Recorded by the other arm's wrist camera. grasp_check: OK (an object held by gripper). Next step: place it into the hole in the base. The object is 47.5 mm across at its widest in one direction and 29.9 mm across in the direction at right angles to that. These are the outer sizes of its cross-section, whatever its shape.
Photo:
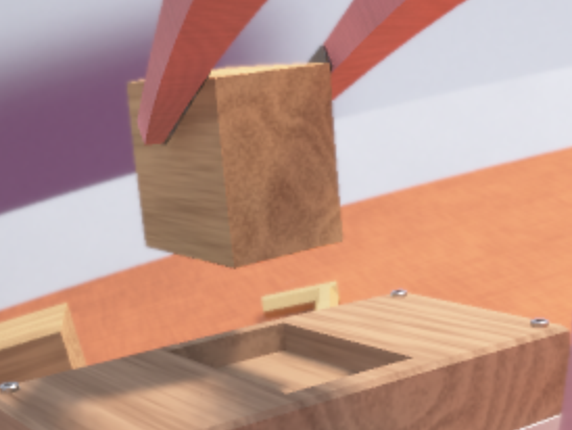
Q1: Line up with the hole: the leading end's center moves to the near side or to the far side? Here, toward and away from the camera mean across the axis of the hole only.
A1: Near side
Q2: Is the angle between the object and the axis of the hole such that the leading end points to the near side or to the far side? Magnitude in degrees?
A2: Far side, 2°
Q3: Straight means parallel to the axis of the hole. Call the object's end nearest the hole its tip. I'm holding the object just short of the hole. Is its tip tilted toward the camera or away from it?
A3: Away from the camera.
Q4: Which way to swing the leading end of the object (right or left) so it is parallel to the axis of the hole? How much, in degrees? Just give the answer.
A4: Left, 3°
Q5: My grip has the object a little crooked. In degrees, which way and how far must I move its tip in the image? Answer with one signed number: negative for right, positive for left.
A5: 3°
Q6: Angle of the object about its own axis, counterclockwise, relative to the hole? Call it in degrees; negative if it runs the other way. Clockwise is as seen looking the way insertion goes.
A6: -2
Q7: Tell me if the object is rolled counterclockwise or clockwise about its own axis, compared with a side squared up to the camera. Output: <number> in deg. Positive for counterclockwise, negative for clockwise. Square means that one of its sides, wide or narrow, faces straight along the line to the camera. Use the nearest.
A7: +28
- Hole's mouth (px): (284, 353)
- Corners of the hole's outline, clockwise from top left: (166, 350), (283, 322), (414, 357), (286, 393)
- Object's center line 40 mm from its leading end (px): (223, 80)
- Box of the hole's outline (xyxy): [166, 322, 414, 393]
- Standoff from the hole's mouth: 25 mm
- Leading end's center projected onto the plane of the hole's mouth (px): (246, 341)
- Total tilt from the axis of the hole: 4°
